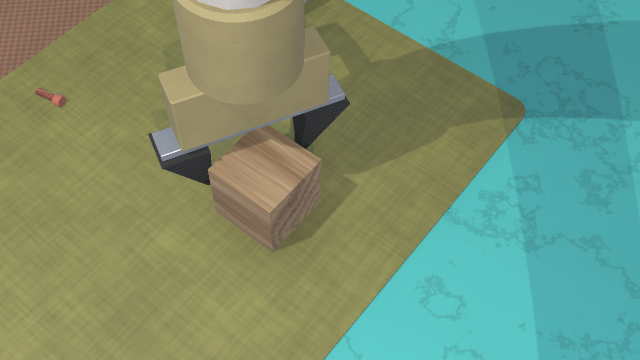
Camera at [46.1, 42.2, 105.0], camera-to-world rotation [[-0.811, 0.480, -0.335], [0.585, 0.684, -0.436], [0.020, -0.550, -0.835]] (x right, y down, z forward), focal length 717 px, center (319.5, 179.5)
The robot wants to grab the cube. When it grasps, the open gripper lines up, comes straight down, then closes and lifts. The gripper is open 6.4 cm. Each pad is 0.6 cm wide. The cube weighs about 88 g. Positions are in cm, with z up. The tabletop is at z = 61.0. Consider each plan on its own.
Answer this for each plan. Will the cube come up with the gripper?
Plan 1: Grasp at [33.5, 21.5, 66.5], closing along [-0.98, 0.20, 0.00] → No
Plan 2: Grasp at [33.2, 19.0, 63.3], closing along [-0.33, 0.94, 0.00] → Yes
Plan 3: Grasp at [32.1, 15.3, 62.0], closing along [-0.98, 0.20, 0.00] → No
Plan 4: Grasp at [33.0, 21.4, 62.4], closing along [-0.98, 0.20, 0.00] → No
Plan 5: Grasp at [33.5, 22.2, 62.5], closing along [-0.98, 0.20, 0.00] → No
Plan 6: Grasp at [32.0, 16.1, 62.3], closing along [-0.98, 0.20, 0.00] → No
